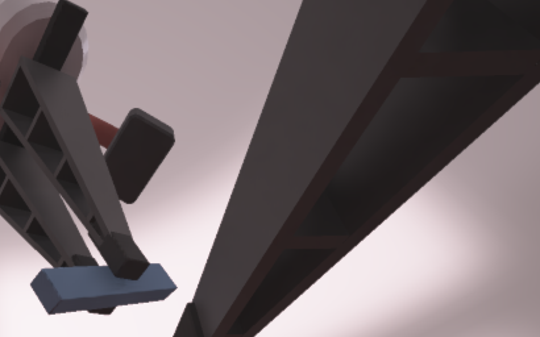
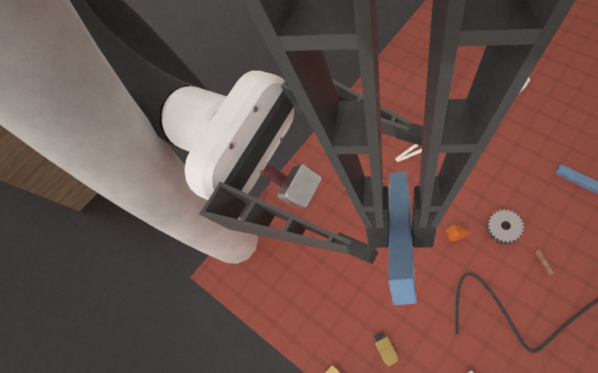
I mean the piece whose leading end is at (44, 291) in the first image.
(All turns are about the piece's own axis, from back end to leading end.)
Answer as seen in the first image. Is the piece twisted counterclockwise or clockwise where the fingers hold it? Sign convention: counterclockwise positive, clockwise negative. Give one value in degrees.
-7
